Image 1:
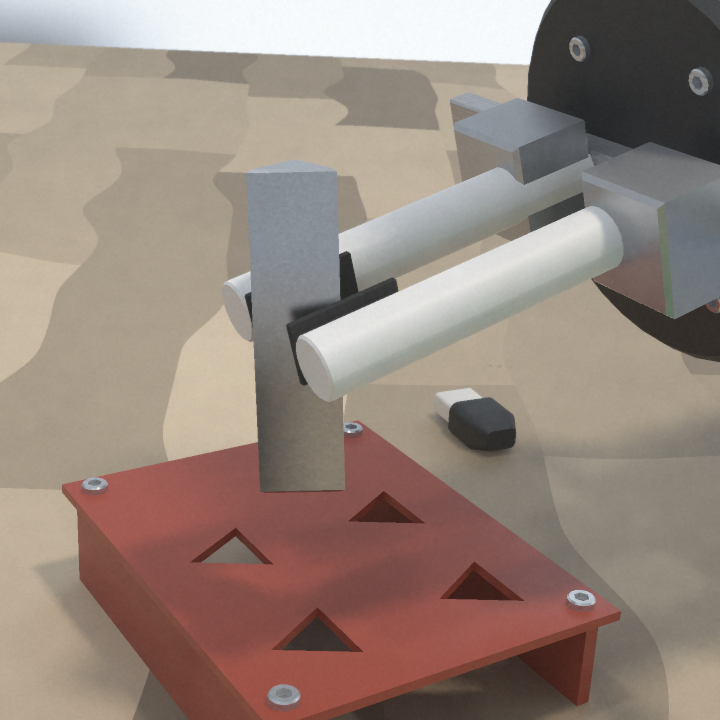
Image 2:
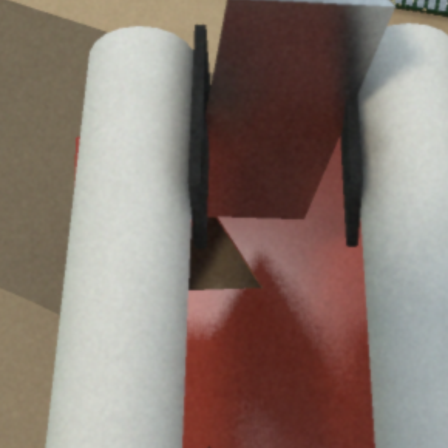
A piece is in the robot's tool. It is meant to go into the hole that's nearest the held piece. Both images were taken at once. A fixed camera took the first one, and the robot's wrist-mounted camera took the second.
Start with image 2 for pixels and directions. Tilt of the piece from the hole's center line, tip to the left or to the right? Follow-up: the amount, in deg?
left, 7.4 degrees

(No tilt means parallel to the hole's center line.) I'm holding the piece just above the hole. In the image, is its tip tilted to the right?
No

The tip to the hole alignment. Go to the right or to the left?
left

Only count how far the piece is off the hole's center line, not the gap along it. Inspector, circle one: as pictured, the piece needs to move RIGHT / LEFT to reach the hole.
Left
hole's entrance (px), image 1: (317, 635)
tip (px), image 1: (303, 484)
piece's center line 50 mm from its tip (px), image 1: (294, 207)
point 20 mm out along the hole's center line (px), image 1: (321, 540)
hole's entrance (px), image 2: (206, 258)
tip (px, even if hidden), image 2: (245, 187)
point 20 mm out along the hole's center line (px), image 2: (198, 212)
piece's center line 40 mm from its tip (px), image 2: (286, 45)
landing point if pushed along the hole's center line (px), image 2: (250, 255)
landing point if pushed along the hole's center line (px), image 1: (298, 618)
